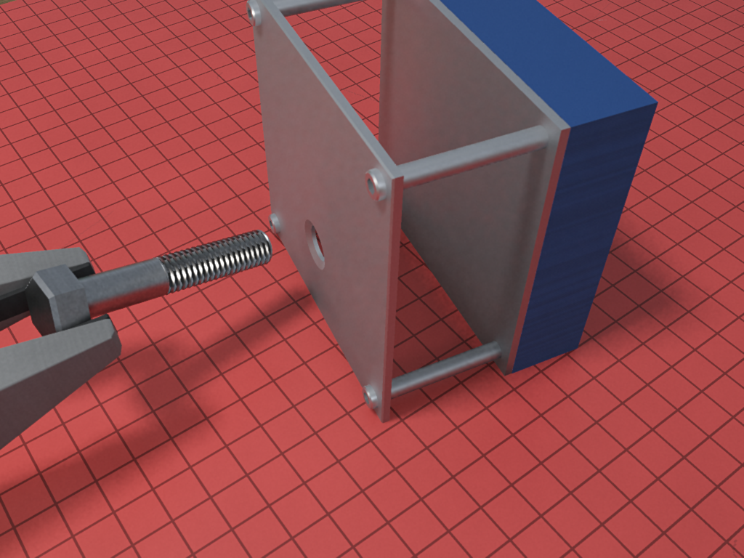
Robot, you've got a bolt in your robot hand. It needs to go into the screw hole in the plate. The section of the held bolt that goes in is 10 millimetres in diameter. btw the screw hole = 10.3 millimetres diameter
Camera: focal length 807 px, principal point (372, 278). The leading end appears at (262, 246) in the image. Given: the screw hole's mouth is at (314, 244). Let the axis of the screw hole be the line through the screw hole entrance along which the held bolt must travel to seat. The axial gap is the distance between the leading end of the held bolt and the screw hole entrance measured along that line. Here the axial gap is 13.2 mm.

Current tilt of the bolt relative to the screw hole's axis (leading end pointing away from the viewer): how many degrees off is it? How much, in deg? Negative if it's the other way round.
23
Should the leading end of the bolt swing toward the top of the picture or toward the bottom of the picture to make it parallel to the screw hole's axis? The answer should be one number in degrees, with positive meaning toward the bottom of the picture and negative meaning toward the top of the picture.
0
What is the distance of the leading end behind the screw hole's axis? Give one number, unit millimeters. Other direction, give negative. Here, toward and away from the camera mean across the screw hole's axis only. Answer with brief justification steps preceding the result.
Leading end at (262, 246), screw hole at (314, 244)
Gap along the axis ≈ 13.2 mm
Pushed straight in, it lands at (307, 233)
Its miss has a component of 3.5 px away from the viewer
Scale that way ≈ 0.89 px/mm
Offset = 3.5 / 0.89 = 3.9 mm
Answer: 3.9
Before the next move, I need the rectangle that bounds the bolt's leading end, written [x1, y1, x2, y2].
[251, 229, 273, 263]
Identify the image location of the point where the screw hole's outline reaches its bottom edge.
(320, 262)
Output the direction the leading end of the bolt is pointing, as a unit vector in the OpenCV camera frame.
[0.72, -0.26, 0.65]
